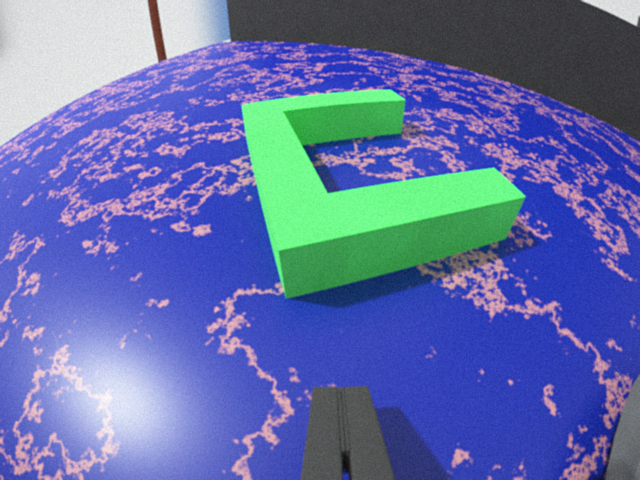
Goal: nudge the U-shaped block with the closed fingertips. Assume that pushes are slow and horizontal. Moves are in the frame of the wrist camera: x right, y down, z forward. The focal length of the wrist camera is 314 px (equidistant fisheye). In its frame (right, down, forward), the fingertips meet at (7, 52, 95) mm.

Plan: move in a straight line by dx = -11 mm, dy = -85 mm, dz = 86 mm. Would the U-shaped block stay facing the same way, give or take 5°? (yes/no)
no

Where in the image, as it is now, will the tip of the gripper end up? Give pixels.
(312, 184)

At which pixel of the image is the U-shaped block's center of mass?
(334, 159)

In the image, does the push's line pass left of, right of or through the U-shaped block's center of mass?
Left of it

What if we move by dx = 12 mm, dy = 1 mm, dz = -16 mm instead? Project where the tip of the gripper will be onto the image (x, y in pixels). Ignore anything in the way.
(386, 425)

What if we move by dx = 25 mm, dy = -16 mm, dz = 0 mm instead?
(418, 351)

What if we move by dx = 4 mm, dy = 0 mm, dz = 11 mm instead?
(350, 384)

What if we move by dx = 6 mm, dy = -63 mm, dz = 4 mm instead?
(358, 206)
